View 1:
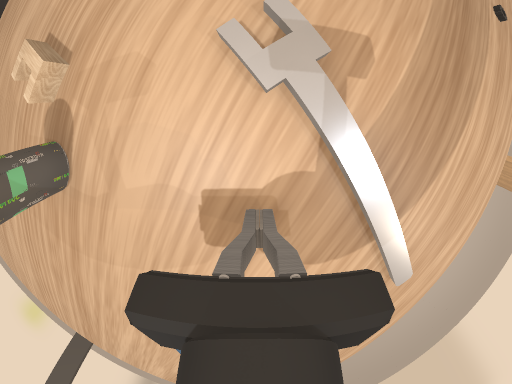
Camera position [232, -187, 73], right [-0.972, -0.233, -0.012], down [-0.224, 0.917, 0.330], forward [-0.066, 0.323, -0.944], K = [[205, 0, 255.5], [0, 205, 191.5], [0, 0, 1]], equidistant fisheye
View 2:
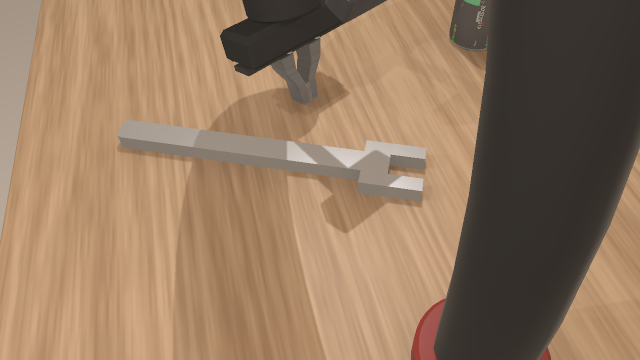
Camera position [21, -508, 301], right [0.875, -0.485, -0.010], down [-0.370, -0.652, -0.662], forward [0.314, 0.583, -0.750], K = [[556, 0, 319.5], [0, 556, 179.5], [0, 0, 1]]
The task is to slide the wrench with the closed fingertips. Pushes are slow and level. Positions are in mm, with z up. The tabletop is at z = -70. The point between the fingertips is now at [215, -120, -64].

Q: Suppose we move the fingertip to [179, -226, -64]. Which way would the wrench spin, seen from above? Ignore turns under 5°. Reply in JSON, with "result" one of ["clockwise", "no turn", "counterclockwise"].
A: {"result": "clockwise"}

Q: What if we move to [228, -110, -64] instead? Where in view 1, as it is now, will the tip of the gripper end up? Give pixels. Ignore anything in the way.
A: [238, 227]

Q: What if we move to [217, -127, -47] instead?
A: [258, 220]

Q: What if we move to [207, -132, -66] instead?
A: [273, 206]
